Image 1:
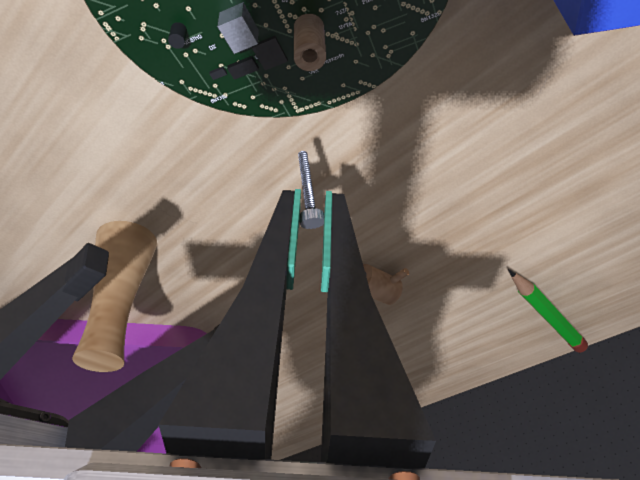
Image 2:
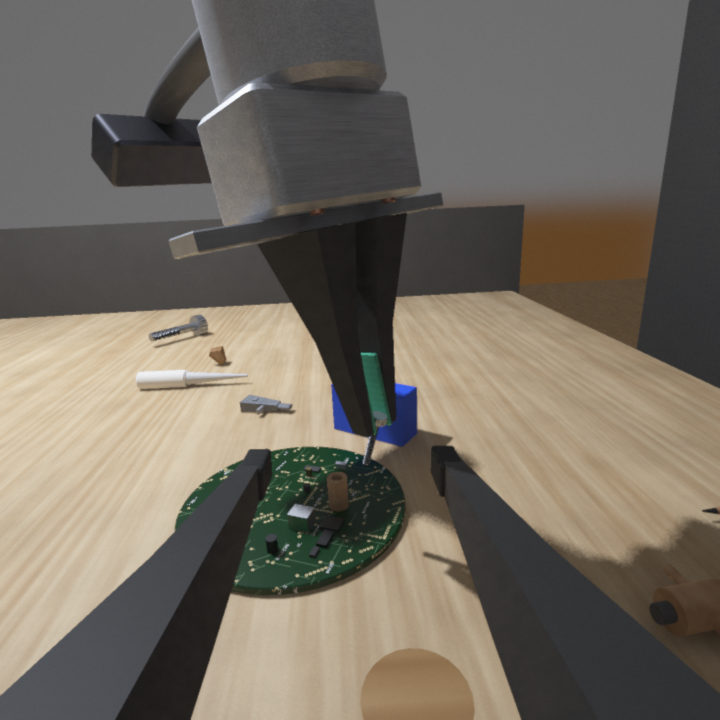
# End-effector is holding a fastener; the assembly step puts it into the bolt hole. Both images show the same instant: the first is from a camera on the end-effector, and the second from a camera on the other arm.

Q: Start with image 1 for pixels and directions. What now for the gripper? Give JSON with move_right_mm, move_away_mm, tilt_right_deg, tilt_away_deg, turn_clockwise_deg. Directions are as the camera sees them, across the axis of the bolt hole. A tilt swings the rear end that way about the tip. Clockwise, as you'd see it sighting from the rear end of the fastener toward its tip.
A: {"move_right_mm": 2.9, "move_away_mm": -21.5, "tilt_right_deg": -6, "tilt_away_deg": -14, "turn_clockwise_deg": 0}
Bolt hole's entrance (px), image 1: [309, 57]
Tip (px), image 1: [302, 153]
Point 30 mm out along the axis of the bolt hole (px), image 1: [312, 125]
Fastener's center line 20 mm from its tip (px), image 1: [311, 212]
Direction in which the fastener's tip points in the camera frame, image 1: [-0.13, -0.91, 0.40]
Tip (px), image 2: [366, 462]
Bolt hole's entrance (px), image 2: [336, 477]
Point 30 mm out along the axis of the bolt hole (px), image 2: [332, 418]
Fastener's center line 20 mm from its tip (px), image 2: [376, 422]
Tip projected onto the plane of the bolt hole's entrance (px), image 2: [367, 497]
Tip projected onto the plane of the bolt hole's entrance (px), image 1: [302, 116]
